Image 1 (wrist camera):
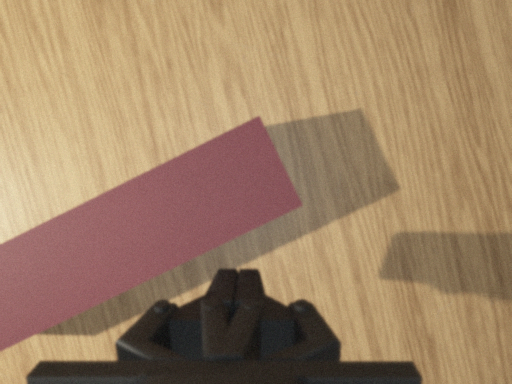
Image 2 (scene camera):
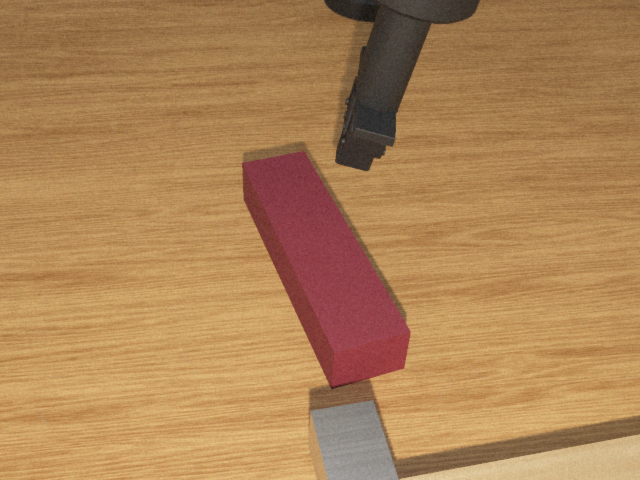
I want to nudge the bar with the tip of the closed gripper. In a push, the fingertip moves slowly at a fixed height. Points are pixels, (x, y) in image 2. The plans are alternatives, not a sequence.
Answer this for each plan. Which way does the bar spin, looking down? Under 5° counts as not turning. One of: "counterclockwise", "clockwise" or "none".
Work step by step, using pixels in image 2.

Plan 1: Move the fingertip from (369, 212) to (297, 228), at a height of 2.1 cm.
Center of mass: (316, 257)
Looking along the push, its line passes 2.1 cm right of the center of mass.
Pushing on the right turns it counterclockwise.
Answer: counterclockwise

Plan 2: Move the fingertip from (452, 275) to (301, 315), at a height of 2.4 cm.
Center of mass: (316, 257)
Looking along the push, its line passes 4.7 cm left of the center of mass.
Pushing on the left turns it clockwise.
Answer: clockwise
